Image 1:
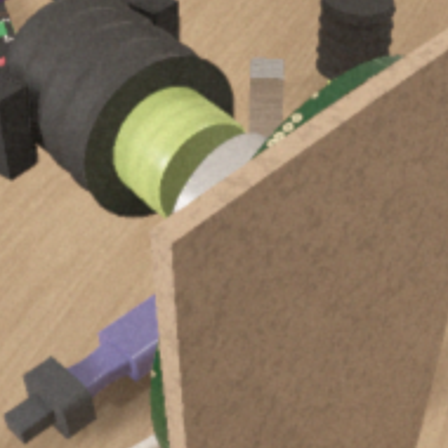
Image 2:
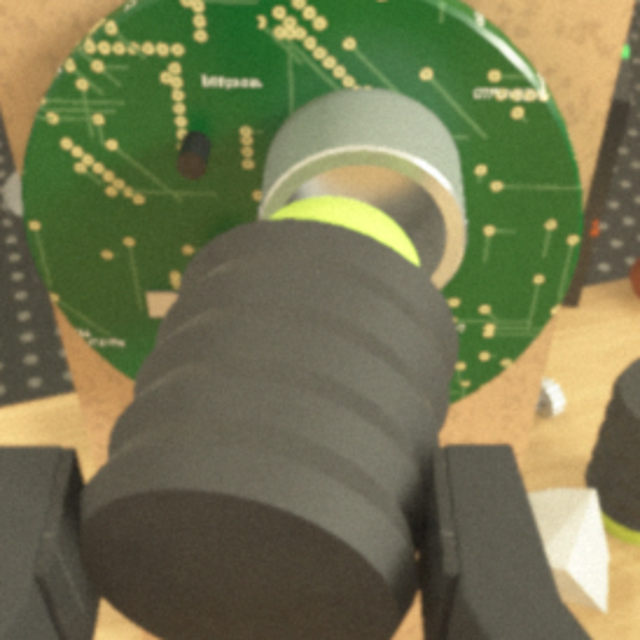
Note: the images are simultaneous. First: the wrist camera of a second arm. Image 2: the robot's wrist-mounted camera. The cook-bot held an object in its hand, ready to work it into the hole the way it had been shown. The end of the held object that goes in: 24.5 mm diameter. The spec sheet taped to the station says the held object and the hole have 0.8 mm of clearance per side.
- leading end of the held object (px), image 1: (206, 174)
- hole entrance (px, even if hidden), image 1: (223, 206)
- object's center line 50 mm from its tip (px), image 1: (82, 74)
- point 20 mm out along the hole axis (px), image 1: (153, 163)
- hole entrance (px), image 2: (361, 241)
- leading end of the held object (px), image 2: (337, 264)
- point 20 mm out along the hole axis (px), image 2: (359, 327)
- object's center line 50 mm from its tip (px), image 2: (252, 541)
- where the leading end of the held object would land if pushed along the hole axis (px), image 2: (339, 232)
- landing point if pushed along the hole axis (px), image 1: (235, 192)
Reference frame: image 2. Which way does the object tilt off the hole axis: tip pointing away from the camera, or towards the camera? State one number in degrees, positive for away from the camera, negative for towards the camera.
-2
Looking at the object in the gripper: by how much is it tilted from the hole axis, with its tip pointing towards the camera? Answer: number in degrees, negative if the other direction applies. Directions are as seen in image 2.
+2
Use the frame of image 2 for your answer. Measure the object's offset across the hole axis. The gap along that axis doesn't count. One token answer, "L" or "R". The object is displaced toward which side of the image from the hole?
L
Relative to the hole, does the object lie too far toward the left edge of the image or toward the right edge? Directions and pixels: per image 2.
It lies too far toward the left edge.
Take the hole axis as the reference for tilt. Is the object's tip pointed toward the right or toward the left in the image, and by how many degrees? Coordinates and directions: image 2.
Toward the right, 10°
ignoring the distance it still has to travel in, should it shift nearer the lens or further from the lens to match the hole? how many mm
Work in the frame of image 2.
further from the lens, 1.5 mm
